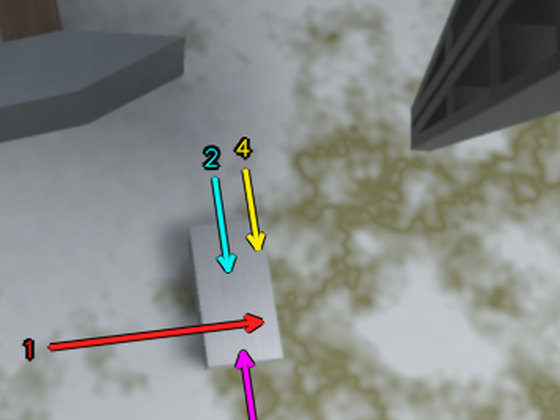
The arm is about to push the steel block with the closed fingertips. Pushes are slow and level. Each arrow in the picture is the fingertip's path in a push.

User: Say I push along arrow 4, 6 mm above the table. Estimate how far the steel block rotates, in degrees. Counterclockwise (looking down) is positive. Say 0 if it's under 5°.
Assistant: -15

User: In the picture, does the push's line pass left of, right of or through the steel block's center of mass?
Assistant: Right of it
